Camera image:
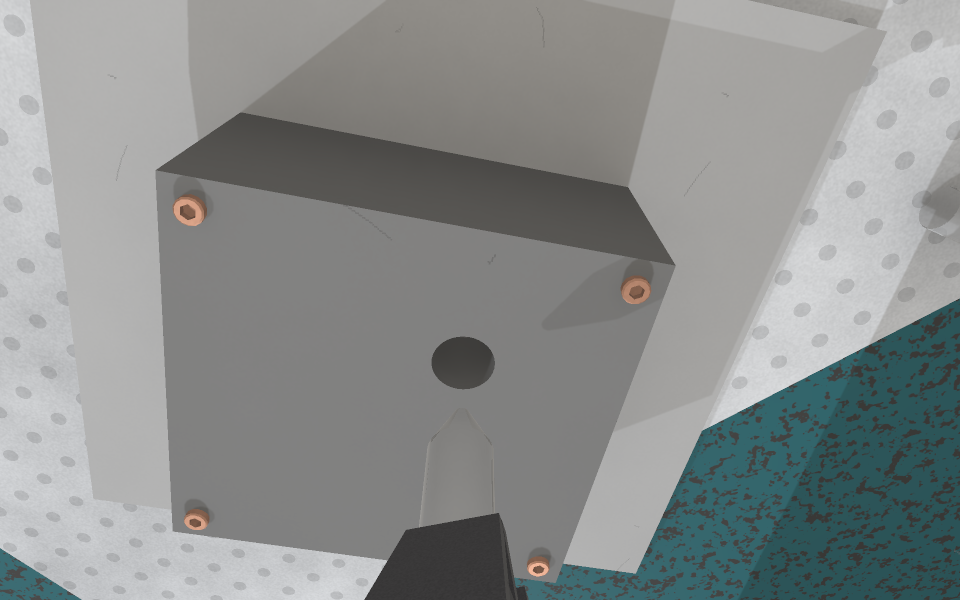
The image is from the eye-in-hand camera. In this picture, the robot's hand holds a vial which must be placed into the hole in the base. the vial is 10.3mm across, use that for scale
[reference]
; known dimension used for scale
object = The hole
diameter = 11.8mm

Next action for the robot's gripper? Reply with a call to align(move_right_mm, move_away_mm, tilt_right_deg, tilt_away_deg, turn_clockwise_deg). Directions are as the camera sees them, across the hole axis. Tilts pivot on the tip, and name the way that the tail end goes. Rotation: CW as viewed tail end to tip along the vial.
align(-0.2, -0.5, 0, 0, 0)
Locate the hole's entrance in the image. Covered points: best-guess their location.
[463, 363]
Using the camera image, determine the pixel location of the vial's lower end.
[461, 413]
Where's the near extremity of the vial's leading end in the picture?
[462, 407]
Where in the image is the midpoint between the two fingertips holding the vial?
[470, 567]
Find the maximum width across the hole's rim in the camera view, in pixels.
63 px
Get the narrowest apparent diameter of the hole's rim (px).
52 px
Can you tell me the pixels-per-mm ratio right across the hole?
5.4
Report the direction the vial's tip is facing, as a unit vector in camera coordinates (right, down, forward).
[0.00, -0.48, 0.88]
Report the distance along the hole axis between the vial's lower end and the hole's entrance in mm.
14.1 mm
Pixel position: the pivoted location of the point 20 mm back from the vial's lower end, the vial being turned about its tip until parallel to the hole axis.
[457, 505]
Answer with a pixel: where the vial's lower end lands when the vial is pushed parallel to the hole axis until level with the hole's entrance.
[463, 365]
